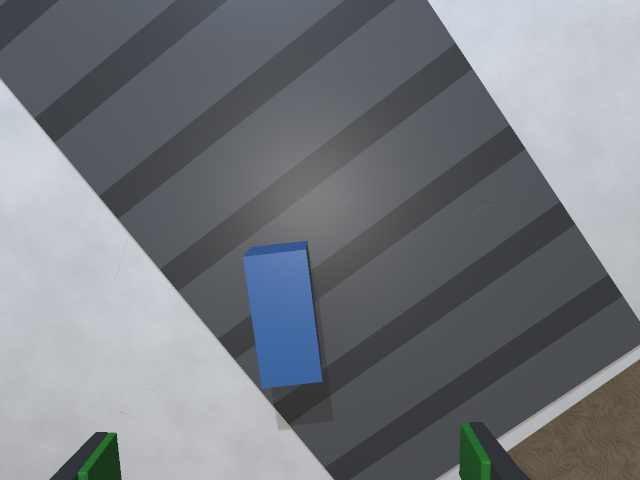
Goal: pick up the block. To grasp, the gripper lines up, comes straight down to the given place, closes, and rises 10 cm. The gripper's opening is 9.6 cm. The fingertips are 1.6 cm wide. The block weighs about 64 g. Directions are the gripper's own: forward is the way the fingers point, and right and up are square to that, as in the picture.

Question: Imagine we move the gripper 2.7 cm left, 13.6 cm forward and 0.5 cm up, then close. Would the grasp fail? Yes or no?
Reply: No

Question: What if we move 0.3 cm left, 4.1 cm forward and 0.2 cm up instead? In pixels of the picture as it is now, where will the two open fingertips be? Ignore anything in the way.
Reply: (159, 383) and (418, 376)

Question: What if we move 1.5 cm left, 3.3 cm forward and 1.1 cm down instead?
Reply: (119, 427) and (386, 420)

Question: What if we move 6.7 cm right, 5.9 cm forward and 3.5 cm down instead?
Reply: (345, 439) and (572, 433)

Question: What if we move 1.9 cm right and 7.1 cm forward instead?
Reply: (232, 353) and (452, 347)
